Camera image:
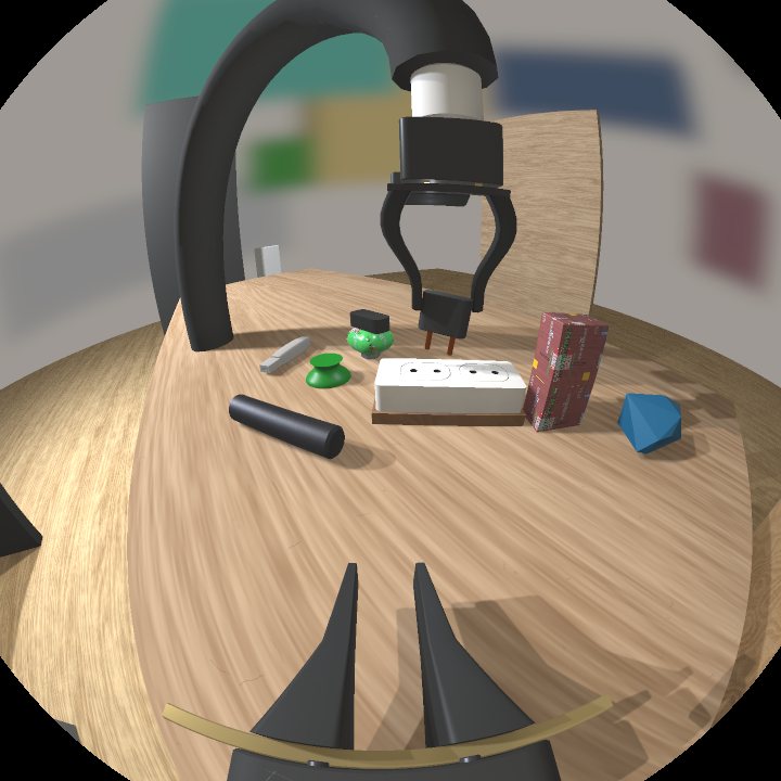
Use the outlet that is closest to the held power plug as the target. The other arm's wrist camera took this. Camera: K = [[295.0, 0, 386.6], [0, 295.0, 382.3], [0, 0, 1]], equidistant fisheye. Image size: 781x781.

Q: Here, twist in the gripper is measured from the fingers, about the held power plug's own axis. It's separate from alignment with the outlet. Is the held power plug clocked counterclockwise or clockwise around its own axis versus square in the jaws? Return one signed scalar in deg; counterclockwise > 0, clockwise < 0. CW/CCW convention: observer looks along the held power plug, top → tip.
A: -16
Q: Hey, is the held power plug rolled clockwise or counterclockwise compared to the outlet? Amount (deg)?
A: Clockwise, 16°
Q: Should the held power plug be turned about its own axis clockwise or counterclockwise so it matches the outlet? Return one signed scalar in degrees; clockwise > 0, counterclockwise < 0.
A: -16
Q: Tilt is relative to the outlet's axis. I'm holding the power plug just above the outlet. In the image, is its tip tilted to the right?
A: No
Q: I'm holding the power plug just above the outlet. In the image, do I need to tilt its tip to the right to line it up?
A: Yes
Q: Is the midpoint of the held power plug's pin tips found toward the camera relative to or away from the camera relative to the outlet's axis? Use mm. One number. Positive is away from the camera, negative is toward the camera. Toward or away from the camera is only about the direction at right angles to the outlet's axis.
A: 10
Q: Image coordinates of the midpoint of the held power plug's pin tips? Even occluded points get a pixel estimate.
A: [438, 351]
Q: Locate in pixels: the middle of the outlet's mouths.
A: [425, 370]
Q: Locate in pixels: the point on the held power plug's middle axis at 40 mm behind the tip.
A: [446, 304]
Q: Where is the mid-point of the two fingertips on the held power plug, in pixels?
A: [446, 309]
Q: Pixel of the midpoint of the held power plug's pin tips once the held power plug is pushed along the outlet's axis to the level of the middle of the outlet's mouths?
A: [437, 366]
